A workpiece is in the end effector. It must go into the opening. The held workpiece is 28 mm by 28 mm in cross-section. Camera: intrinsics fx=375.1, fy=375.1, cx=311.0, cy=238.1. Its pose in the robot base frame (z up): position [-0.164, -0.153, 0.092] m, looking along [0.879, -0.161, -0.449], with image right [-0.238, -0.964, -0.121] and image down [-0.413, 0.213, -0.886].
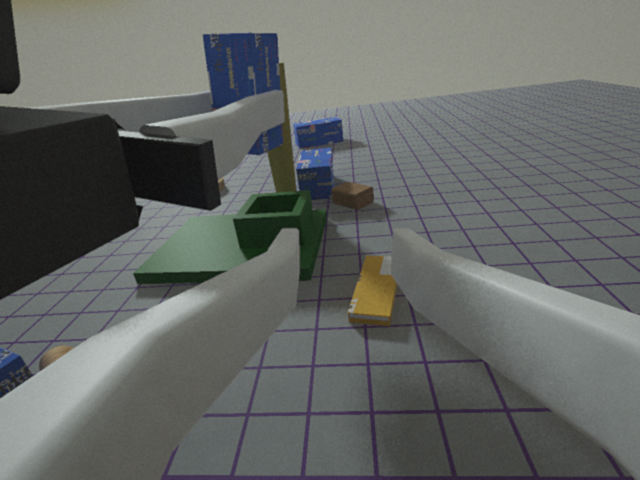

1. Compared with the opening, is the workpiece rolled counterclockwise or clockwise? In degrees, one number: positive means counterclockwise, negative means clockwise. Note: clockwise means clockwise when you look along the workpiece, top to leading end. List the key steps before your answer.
Across its leading end, its midline runs from (232, 145) to (271, 149)
Matched to the opening, that would run from (229, 147) to (273, 148)
So it's rolled about 15° clockwise
=> -15
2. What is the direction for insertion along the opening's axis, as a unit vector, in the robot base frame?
[0.00, 0.00, -1.00]
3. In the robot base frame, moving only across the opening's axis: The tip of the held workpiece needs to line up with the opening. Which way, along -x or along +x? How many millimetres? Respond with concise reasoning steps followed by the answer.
Move right ≈ 7.1 mm, along [-0.07, -1.00, 0.00]
Move farther from the camera ≈ -2.2 mm, along [1.00, -0.07, 0.00]
x: 7.1 × -0.07 + -2.2 × 1.0 = -2.7 mm
=> -x, 2.7 mm
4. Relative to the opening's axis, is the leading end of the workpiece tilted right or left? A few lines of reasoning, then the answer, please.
Leading end at (251, 147)
50 mm back along its center line: (242, 53)
If it were straight, that would be at (233, 54)
The difference has a component of 9.6 px right
At about 1.89 px/mm, that's 9.6 / 1.89 = 5.1 mm
Its top leans asin(5.1 / 50) = 6° that way, so its leading end points left
=> Left
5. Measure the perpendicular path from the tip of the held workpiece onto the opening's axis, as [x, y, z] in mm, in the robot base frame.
[-2.7, -6.9, 0.0]
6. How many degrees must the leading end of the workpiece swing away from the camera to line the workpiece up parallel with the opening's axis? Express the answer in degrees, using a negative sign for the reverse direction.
-2
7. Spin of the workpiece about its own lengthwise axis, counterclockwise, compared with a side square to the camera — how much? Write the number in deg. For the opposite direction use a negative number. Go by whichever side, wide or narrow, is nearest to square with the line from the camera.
-33
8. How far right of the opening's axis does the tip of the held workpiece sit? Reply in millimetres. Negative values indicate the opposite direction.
-7.1
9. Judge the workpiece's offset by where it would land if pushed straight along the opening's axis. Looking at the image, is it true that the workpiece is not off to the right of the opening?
Yes
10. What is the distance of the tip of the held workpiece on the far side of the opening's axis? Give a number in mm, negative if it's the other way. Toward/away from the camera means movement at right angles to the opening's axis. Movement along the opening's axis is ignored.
2.2
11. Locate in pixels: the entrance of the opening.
(273, 203)
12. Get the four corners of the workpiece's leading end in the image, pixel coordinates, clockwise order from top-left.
(218, 151), (244, 140), (282, 144), (259, 155)
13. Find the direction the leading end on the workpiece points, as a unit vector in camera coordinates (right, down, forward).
[0.01, 0.88, 0.47]
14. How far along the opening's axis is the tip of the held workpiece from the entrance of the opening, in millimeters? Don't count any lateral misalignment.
36.4 mm
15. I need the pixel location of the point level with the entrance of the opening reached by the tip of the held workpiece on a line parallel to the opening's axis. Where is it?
(262, 204)
